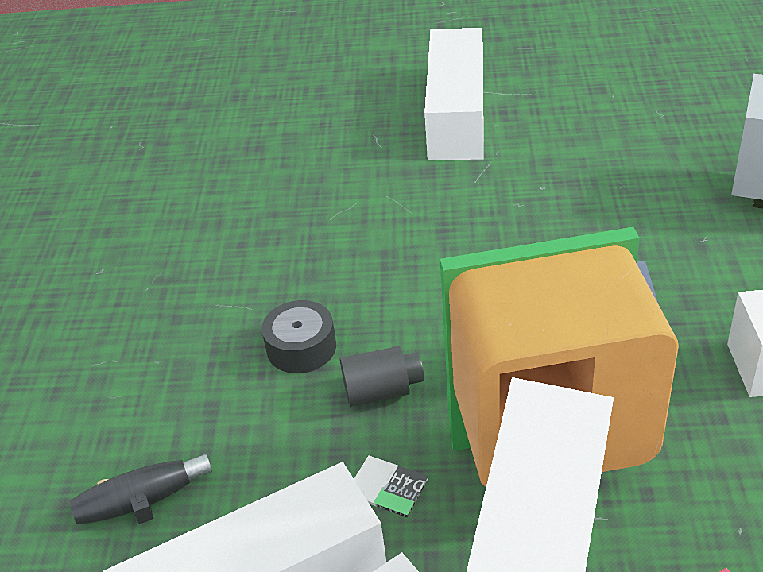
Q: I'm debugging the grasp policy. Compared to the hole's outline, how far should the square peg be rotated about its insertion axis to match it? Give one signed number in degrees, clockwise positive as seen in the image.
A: -2°
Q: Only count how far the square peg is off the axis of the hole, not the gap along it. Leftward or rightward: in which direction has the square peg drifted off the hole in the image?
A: Rightward
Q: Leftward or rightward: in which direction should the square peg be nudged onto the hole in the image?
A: Leftward
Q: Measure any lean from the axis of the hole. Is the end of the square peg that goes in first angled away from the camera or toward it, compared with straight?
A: toward
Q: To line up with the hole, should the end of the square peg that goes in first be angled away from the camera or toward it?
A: away
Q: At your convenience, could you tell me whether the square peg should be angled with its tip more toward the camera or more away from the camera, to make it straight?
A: Away
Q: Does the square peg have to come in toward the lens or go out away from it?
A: out
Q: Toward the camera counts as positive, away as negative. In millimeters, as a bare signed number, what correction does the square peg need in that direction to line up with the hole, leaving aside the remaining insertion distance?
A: -4.6
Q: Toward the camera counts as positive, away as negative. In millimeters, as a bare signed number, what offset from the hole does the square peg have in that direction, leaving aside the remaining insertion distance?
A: 4.6
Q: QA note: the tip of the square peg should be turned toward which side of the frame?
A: Left
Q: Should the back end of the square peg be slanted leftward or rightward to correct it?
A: It should be slanted rightward.
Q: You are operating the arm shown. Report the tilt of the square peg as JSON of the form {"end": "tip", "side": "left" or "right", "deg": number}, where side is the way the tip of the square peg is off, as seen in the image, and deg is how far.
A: {"end": "tip", "side": "right", "deg": 27}
